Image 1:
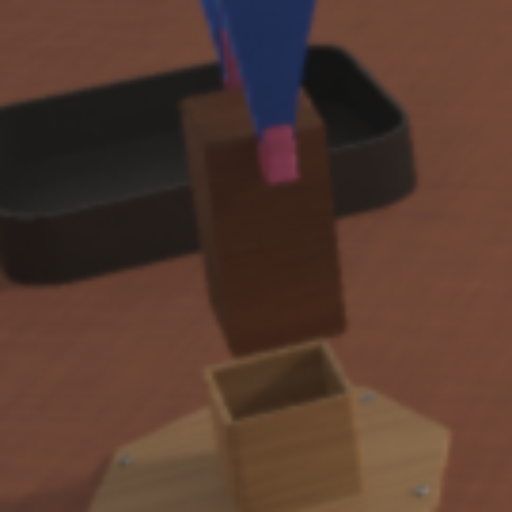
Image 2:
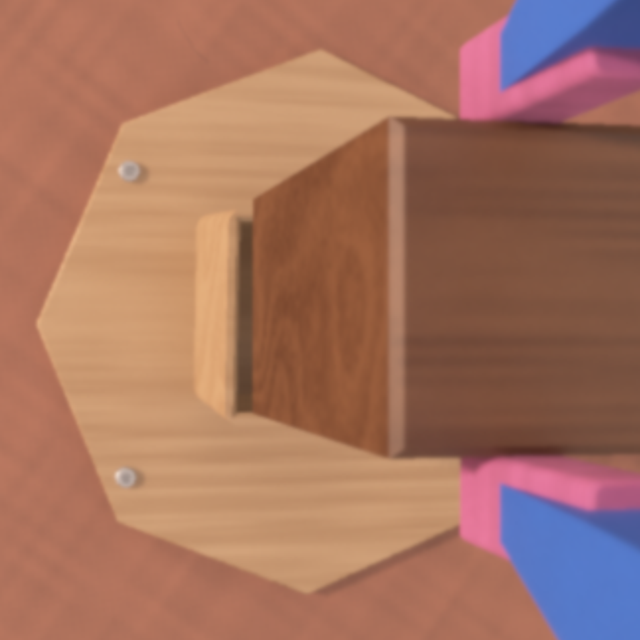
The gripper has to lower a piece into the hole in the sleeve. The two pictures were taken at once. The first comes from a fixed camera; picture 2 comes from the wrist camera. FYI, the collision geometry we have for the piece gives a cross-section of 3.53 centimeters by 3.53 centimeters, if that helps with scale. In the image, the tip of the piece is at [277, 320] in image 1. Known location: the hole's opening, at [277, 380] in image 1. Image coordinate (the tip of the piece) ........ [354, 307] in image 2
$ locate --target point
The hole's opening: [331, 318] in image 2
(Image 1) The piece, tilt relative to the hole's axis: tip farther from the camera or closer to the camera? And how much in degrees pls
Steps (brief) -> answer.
If it were straight, the piece would be seen about 63° from end-on
It's seen about 59° from end-on
Its back end leans 63 - 59 = 4° closer to the camera, so its tip points farther from the camera
So: 4° farther

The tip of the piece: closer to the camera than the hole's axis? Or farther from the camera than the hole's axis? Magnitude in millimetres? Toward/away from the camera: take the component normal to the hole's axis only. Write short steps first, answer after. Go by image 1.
Image 1: tip at [277, 320], hole at [277, 380]
Image 2: tip at [354, 307], hole at [331, 318]
Let g be the gap along the axis, d the offset away from image 1's camera, and s the offset to the right in image 1
s ≈ 3.1 mm
In image 1 it looks 18.4 mm out along the axis: 0.88 g + 0.48 d = 18.4
In image 2 it looks -2.7 mm across the axis (down is positive): 1.0 d + 0.05 s = -2.7
Solving: g = 22.5 mm, d = -2.9 mm
So: 2.9 mm closer

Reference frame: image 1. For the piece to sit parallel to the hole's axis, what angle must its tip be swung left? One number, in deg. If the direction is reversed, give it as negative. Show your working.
Tip at [277, 320]
50 mm back along its center line: [259, 179]
If it were straight, that would be at [254, 175]
The difference has a component of 4.0 px right
At about 3.39 px/mm, that's 4.0 / 3.39 = 1.2 mm
Its back end leans asin(1.2 / 50) = 1° that way, so its tip points left
So: -1

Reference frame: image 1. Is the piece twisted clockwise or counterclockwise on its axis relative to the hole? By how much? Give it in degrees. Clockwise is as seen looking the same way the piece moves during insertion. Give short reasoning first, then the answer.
Across its tip, its midline runs from [225, 332] to [329, 308]
Matched to the hole, that would run from [225, 332] to [329, 308]
So it's rolled about 0°
So: 0°
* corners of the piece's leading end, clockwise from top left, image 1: [214, 307], [316, 284], [343, 334], [236, 359]
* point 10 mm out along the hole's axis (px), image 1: [272, 353]
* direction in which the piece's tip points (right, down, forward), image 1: [0.01, 0.89, 0.45]
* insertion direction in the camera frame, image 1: [0.05, 0.92, 0.39]
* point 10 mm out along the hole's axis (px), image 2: [347, 322]
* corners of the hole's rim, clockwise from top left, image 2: [240, 221], [424, 225], [418, 412], [236, 413]
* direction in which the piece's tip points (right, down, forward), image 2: [-0.18, 0.00, 0.98]
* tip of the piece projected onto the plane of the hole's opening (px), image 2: [318, 301]
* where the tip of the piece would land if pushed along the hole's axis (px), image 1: [287, 383]

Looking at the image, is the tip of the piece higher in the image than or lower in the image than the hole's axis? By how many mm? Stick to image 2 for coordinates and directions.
2.7 mm higher
